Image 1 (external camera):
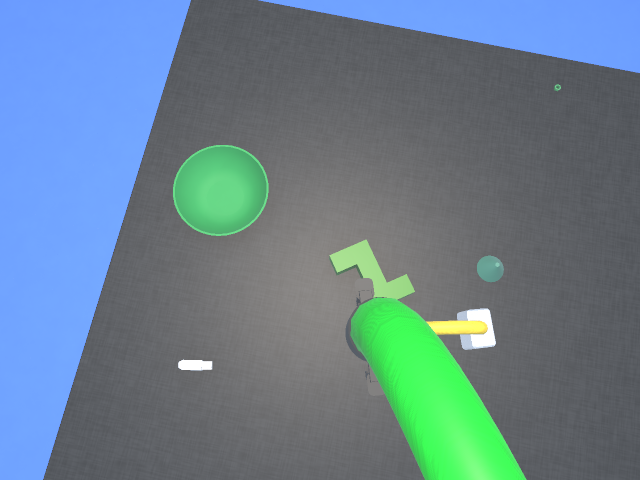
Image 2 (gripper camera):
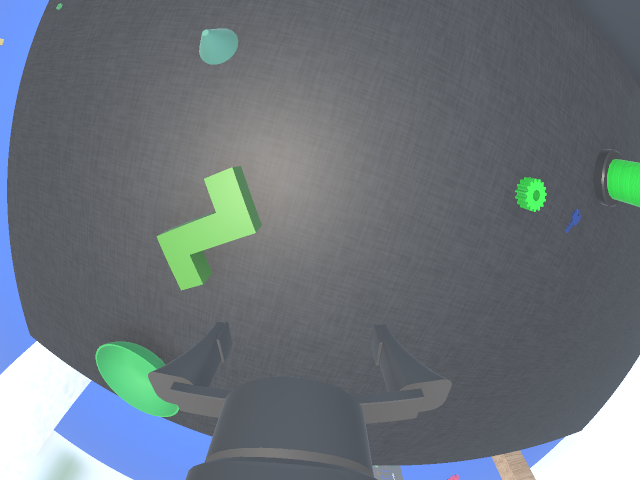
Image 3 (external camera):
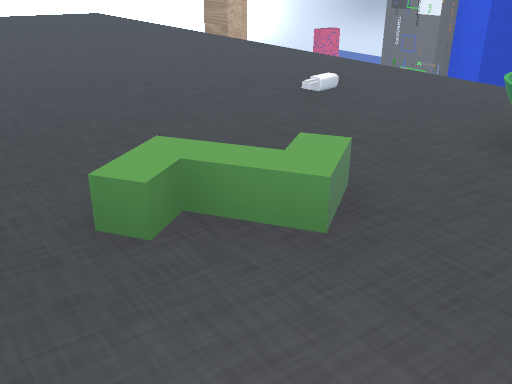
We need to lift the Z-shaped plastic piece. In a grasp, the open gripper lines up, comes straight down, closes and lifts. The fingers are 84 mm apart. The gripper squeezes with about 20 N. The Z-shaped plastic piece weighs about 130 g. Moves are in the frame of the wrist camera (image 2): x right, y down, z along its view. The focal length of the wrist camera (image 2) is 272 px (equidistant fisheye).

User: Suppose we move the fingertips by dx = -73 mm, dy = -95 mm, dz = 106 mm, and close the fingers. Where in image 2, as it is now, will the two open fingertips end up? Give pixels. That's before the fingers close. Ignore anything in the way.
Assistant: (196, 201) and (276, 199)

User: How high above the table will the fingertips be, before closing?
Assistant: 6 mm

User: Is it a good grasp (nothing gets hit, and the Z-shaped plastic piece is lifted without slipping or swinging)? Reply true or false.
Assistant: true
